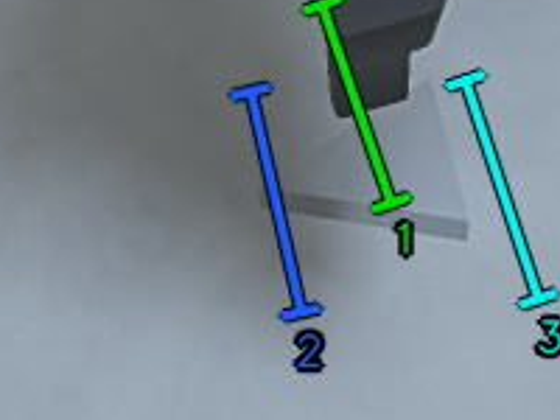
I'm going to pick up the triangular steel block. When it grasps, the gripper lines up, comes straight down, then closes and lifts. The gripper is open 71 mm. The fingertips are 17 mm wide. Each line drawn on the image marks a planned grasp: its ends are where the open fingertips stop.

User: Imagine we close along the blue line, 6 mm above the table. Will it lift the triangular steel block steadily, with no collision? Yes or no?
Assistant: Yes
